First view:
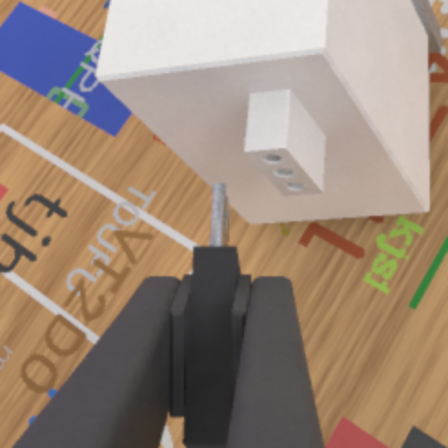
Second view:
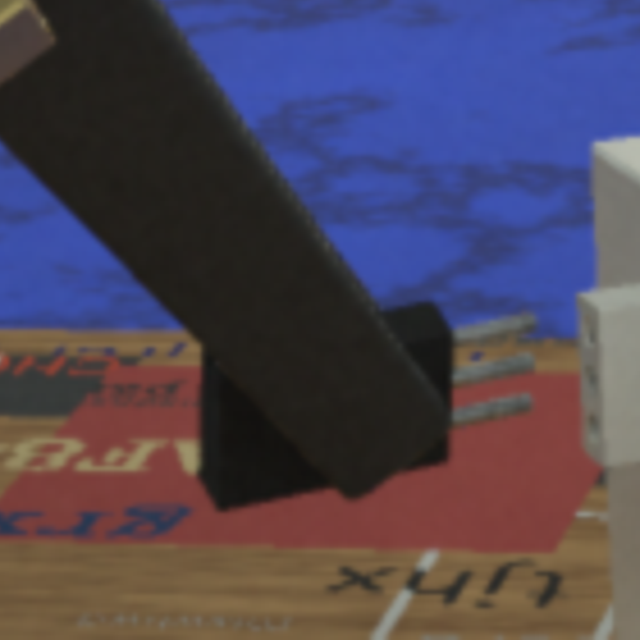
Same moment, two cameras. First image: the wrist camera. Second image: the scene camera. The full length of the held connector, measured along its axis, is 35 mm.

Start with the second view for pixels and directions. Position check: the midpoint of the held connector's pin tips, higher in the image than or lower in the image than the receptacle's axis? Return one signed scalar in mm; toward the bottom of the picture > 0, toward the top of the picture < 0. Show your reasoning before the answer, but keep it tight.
Tip at [531, 362], receptacle at [591, 380]
Gap along the axis ≈ 2.8 mm
Pushed straight in, it lands at [557, 358]
Its miss has a component of 26.9 px toward the top of the picture
Scale that way ≈ 9.96 px/mm
Offset = 26.9 / 9.96 = 2.7 mm
So: -2.7
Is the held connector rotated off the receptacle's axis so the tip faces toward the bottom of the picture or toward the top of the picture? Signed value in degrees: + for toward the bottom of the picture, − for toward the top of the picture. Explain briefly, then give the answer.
Tip at [531, 362]
30 mm back along its center line: [256, 420]
If it were straight, that would be at [250, 403]
The difference has a component of 17.6 px toward the bottom of the picture
At about 10.05 px/mm, that's 17.6 / 10.05 = 1.8 mm
Its back end leans asin(1.8 / 30) = 3° that way, so its tip points toward the top of the picture
So: -3
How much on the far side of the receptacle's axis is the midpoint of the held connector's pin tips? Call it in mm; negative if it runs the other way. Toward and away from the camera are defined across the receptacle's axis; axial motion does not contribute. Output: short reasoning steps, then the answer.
The second view: tip at [531, 362], receptacle at [591, 380]
The first view: tip at [221, 197], receptacle at [284, 173]
Let g be the gap along the axis, d the offset away from the second view's camera, and s the offset downward in the second view
s ≈ -2.7 mm
In the second view it looks 5.7 mm out along the axis: 0.95 g + 0.31 d = 5.7
In the first view it looks -9.2 mm across the axis (right is positive): -0.76 d + 0.65 s = -9.2
Solving: g = 2.8 mm, d = 9.8 mm
So: 9.8
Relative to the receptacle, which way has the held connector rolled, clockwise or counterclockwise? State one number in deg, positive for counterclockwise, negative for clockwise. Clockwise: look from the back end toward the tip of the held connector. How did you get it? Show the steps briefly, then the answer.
Across its tip, its midline runs from [528, 409] to [534, 314]
Matched to the receptacle, that would run from [536, 418] to [526, 306]
So it's rolled about 20° clockwise
So: -20
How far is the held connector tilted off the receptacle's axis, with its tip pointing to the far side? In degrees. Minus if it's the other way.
2
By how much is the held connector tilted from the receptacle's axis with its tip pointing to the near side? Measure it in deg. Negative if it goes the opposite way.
-2
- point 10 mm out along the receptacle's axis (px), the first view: [279, 239]
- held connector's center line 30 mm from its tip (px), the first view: [212, 412]
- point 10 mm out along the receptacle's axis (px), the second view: [497, 394]
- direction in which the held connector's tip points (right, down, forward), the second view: [0.93, -0.15, 0.34]
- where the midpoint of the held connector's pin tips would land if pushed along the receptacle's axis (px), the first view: [223, 179]
